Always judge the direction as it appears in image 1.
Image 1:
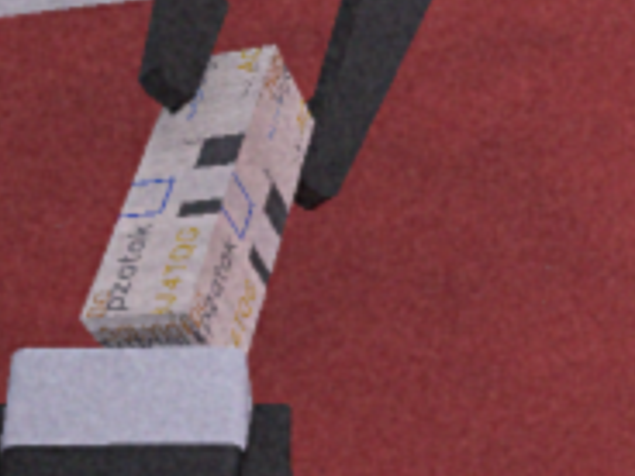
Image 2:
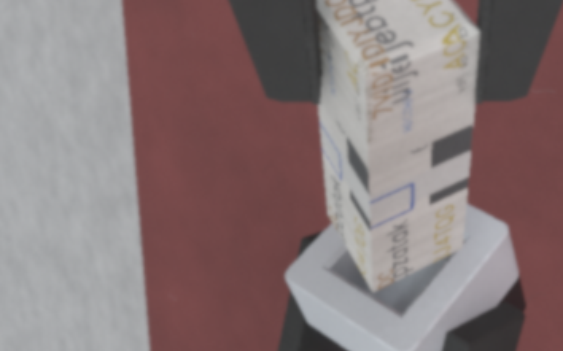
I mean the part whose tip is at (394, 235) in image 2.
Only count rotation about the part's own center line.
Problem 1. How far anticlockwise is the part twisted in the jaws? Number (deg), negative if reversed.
-28
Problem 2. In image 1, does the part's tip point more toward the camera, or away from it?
toward
